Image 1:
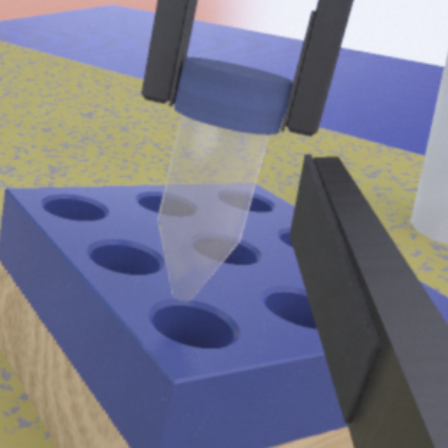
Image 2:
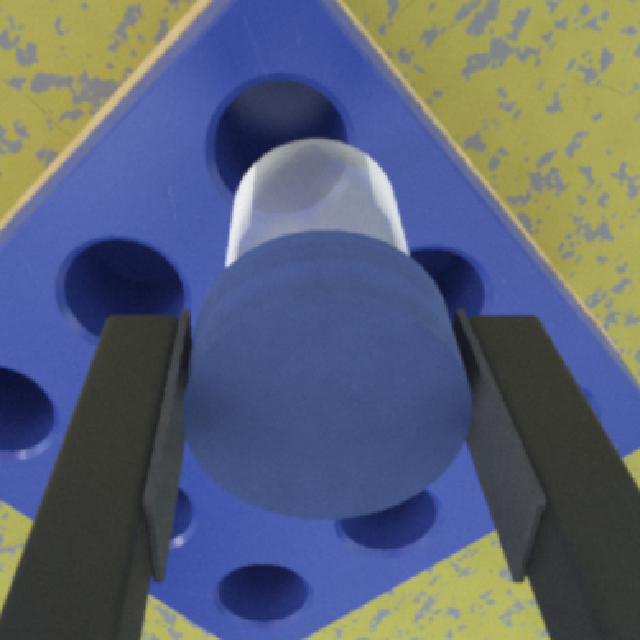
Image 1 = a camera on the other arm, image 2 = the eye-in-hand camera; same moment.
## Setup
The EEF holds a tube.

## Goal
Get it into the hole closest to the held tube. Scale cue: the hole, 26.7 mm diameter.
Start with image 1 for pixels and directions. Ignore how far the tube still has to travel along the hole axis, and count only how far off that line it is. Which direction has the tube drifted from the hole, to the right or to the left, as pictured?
It has drifted to the left.
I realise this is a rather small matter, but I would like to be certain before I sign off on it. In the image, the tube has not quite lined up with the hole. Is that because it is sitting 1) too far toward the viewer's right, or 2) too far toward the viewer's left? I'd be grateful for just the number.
2
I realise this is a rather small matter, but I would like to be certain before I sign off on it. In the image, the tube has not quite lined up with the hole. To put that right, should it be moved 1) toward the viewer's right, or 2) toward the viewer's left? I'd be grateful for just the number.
1
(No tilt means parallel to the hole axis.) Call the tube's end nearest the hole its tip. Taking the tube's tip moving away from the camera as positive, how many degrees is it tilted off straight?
-3°
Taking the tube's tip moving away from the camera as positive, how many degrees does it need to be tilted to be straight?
3°
